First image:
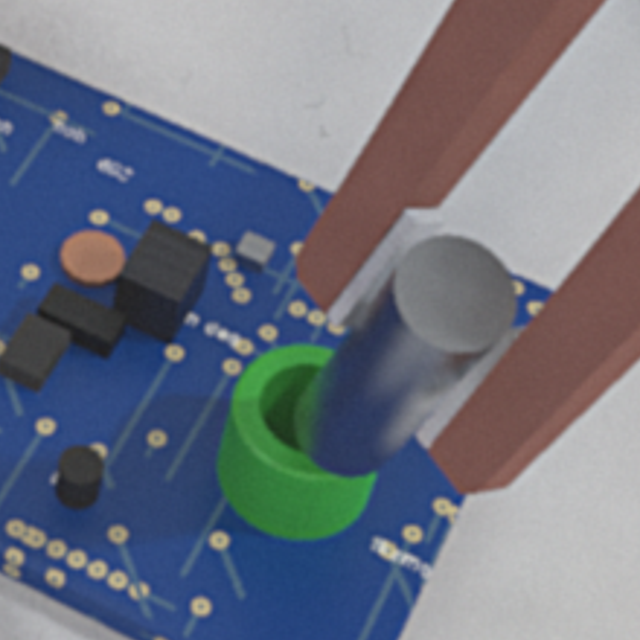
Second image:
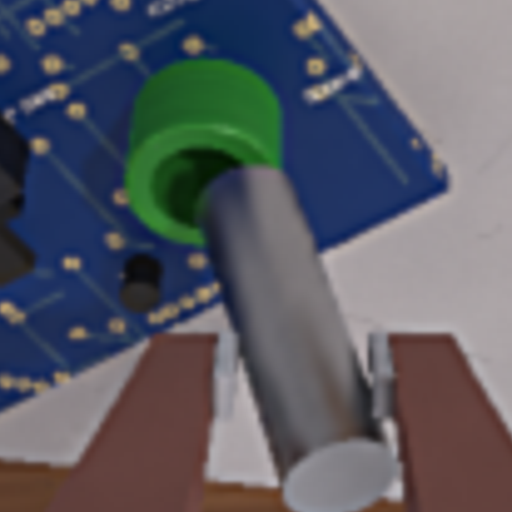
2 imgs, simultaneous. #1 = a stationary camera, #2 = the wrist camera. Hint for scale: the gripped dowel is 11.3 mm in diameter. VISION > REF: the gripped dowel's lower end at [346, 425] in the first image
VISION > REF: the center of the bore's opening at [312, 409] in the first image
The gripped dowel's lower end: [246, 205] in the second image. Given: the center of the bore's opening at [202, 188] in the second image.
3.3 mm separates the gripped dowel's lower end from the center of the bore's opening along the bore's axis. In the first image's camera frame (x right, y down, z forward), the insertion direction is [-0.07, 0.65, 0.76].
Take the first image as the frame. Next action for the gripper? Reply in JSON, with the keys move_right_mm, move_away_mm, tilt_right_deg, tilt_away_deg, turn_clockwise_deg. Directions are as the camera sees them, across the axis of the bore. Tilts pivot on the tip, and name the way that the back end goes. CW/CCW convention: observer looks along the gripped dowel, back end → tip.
{"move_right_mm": -3.9, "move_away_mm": 3.0, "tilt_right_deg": -8, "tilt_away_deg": 13, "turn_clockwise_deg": 0}
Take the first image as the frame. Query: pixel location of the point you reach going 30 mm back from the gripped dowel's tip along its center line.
[428, 326]
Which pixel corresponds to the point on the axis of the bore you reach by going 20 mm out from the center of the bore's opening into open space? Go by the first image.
[346, 298]
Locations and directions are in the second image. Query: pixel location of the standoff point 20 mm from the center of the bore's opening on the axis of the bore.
[194, 311]
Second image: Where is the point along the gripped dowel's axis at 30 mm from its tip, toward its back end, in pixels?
[317, 411]
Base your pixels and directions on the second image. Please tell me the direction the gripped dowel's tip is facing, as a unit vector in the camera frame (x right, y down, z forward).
[-0.25, -0.68, 0.69]
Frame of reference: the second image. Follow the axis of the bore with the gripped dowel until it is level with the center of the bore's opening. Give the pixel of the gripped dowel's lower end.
[246, 186]
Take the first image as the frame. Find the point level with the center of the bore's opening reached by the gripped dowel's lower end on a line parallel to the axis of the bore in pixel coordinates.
[341, 442]
